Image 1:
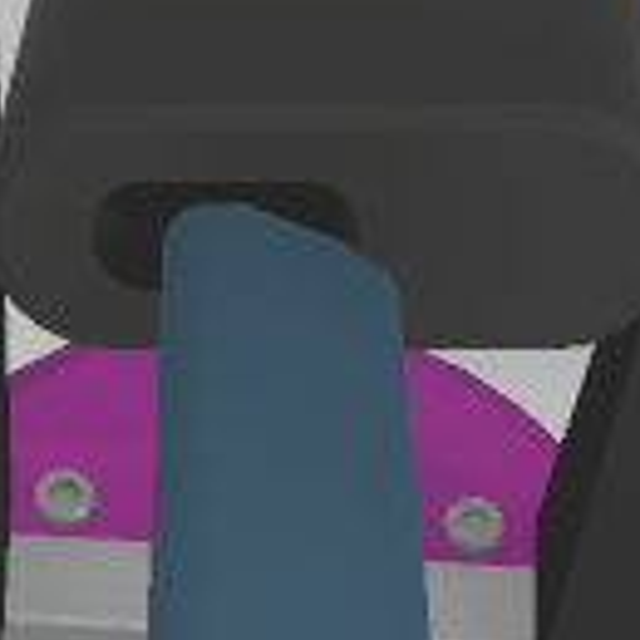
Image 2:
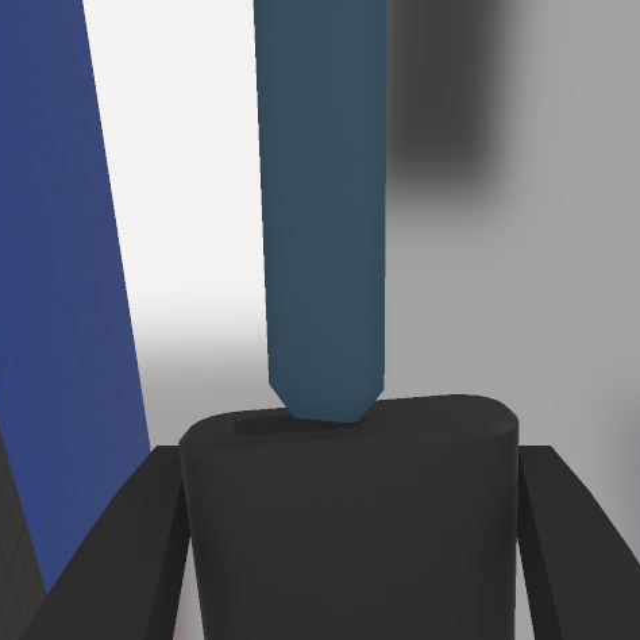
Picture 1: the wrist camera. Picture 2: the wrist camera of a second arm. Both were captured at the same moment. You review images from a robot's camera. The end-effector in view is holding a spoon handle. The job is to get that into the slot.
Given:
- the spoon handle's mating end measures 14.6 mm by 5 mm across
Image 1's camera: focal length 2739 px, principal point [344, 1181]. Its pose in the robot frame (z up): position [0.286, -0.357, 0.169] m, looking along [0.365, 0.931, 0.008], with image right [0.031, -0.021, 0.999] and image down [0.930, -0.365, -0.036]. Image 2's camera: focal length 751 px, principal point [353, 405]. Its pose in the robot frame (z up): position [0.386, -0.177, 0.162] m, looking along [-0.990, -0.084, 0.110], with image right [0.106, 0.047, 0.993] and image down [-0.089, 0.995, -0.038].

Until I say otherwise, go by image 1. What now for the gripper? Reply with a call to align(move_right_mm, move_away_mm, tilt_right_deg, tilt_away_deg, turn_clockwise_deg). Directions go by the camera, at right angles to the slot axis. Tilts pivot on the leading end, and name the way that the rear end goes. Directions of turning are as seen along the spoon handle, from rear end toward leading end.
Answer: align(-3.4, 0.2, -3, 1, -23)
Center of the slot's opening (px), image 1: [224, 236]
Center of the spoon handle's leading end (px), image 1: [281, 244]
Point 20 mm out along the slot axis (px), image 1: [207, 402]
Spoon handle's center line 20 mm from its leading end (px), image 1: [286, 407]
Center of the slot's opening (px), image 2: [298, 422]
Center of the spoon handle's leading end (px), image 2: [326, 416]
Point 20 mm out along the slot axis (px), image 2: [286, 259]
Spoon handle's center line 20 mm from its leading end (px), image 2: [323, 252]
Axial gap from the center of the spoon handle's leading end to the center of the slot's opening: 0.6 mm
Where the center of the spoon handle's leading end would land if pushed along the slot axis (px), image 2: [326, 420]
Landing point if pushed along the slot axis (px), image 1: [282, 240]
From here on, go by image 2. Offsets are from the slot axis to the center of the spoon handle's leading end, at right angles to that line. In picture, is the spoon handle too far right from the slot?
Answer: Yes
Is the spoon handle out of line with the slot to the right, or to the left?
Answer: right
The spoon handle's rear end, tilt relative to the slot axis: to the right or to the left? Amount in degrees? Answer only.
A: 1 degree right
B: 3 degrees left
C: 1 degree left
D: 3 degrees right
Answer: D
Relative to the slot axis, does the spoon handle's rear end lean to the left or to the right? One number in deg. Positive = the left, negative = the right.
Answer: -3
